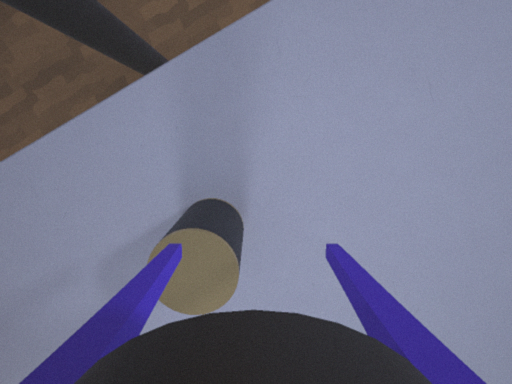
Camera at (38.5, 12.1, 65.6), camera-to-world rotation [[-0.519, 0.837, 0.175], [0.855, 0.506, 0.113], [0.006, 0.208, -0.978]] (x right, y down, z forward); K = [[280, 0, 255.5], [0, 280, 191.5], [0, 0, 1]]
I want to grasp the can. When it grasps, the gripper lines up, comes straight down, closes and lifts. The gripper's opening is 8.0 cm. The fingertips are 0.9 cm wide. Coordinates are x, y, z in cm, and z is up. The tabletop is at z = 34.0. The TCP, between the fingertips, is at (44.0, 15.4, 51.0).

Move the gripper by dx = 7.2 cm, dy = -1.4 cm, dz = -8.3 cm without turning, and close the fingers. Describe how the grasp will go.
It's held firmly, and lifts cleanly.

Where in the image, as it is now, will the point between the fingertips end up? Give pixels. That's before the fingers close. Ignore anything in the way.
(198, 269)
